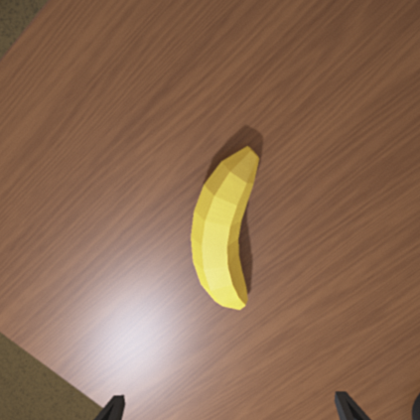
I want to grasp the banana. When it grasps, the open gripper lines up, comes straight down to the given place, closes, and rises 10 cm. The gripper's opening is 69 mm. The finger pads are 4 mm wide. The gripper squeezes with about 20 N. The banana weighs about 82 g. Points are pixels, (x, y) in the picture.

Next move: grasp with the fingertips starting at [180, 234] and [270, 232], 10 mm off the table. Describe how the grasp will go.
It's held firmly, and lifts cleanly.
